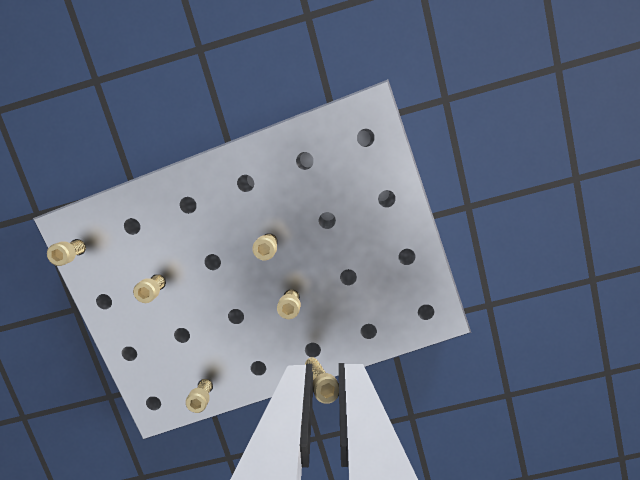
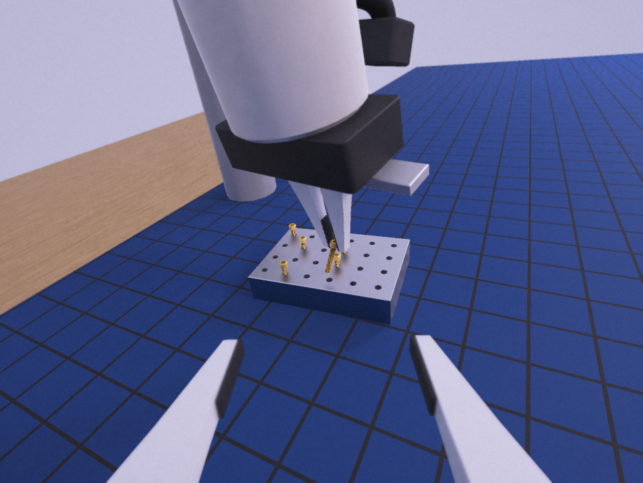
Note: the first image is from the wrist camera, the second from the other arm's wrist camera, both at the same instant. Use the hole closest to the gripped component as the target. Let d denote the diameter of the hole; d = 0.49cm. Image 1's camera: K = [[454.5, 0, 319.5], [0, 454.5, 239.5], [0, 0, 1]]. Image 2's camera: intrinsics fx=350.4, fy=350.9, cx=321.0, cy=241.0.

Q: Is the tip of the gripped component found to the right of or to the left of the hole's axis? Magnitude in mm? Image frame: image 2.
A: 0 mm

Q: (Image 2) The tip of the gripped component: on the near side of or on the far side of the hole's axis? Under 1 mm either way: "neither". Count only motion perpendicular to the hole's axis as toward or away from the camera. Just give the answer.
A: neither

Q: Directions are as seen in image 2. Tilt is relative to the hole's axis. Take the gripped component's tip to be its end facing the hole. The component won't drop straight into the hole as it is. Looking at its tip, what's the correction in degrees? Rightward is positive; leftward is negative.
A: +17.2°
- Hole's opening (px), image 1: (312,350)
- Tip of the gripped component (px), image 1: (311,364)
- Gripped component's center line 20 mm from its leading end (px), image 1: (324,384)
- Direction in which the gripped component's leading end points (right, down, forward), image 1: [-0.17, 0.02, 0.99]
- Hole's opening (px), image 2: (329,279)
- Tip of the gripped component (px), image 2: (327,271)
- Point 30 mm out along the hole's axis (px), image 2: (325,244)
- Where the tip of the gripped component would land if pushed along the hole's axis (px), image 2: (328,280)
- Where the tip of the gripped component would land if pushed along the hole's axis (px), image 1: (312,352)
